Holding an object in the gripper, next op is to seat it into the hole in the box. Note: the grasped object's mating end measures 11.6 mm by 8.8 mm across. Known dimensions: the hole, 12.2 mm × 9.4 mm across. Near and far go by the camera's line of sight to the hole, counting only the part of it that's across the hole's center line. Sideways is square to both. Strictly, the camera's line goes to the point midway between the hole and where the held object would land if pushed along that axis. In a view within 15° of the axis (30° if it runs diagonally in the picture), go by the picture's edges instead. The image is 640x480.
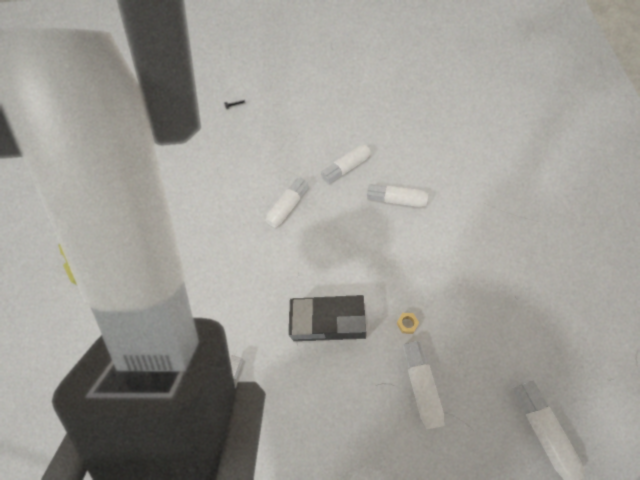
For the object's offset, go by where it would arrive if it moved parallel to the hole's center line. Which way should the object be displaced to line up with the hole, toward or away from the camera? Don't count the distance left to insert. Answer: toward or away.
toward
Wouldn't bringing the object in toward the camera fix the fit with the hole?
Yes
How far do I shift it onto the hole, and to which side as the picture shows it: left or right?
3.4 mm to the left
